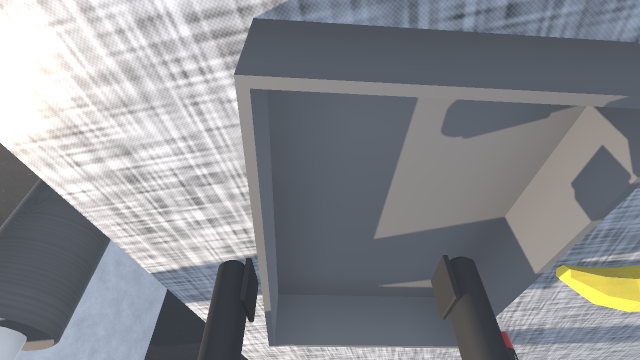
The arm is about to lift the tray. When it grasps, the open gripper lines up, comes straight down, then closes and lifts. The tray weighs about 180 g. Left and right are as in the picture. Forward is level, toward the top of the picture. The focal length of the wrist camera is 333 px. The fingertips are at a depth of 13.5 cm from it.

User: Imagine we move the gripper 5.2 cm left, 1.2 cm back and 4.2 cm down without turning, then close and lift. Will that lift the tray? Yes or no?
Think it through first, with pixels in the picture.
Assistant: Open fingertips: (168, 210) and (310, 208)
Their height above the table: 1.6 cm
Way in: clear.
The fingers overlap it by 2.6 cm from their tips.
Width at the pads: 0.4 cm
Once gripped, the pads press on it head-on.
Weight: about 180 g
Center of mass: (392, 230), 7.4 cm horizontally from the middle of where it's gripped
The pads can hold that.
Answer: Yes

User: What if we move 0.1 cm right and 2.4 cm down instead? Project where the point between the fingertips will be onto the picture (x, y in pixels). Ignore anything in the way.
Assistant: (343, 222)

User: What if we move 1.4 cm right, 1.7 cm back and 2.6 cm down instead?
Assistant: (367, 240)

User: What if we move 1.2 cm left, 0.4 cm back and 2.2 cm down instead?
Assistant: (316, 230)

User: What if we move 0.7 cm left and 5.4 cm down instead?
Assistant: (325, 174)
